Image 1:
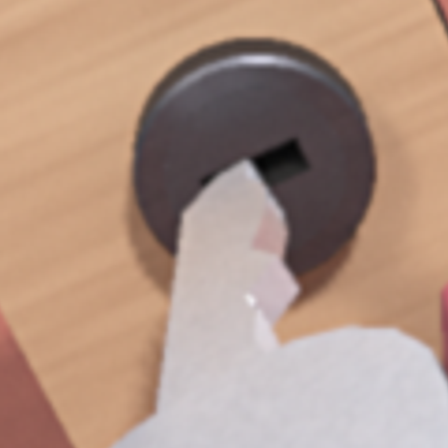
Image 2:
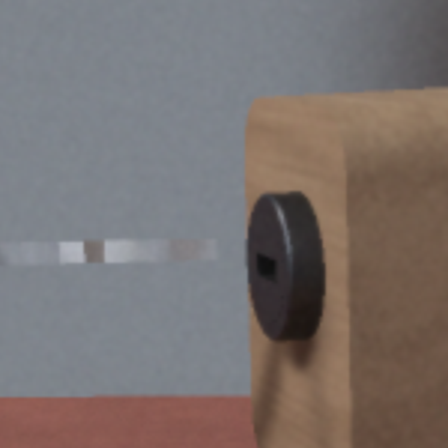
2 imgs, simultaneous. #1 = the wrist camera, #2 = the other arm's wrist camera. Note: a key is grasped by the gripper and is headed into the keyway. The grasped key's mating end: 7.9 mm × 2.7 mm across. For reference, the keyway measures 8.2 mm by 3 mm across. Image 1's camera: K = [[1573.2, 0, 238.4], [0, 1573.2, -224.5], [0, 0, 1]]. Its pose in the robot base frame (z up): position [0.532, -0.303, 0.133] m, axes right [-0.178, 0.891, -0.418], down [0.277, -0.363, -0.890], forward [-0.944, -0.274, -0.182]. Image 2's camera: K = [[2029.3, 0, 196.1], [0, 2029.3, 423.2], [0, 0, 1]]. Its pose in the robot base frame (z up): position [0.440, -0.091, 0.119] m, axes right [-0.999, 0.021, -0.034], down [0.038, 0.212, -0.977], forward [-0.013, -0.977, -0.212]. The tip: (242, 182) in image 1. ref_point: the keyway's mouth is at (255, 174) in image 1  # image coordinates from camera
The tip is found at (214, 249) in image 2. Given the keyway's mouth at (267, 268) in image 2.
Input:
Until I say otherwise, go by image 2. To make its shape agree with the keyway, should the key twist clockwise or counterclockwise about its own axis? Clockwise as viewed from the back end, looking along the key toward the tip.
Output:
Clockwise
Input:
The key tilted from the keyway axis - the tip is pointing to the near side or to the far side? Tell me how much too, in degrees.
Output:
3.3° to the near side
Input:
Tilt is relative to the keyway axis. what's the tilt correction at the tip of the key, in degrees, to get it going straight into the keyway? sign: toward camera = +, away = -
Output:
-3.3°
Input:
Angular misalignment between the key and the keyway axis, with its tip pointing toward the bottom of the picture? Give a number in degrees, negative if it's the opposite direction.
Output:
2.6
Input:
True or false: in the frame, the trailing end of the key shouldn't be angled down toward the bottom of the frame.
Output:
False
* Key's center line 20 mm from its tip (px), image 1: (234, 326)
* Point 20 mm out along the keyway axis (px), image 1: (273, 308)
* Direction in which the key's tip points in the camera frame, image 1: [0.03, -0.17, 0.98]
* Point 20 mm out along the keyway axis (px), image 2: (113, 279)
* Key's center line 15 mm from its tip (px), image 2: (96, 251)
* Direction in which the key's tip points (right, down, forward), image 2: [0.98, -0.04, 0.20]
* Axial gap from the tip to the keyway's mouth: 6.8 mm
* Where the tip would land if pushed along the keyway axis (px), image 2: (266, 245)
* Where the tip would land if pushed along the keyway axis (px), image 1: (238, 143)
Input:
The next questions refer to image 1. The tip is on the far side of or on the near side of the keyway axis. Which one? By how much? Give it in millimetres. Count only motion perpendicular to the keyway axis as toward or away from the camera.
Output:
2.7 mm to the near side
